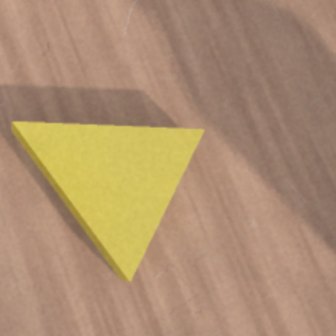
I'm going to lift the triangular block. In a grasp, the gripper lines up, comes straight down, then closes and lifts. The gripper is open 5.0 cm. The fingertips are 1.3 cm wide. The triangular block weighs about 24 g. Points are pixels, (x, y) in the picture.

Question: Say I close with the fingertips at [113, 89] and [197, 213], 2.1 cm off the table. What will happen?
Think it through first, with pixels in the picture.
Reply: Way in: clear.
Between the pads: nothing. They close 0.7 cm short of it.
Answer: The fingers miss it, and close on air.
